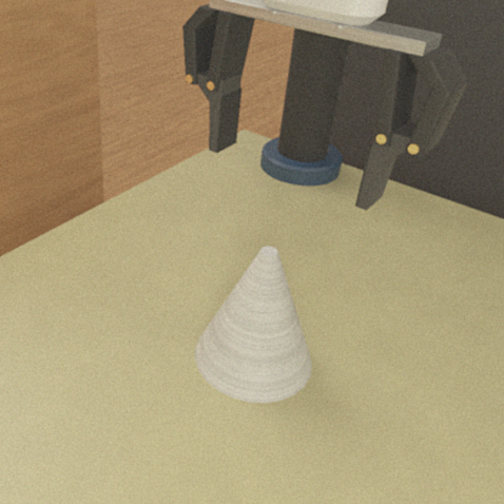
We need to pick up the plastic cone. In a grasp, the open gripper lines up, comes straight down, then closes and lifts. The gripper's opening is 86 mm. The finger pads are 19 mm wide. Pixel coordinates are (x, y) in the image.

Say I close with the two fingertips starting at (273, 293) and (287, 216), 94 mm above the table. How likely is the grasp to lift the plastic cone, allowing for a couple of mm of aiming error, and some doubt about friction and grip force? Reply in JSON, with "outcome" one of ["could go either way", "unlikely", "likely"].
{"outcome": "could go either way"}
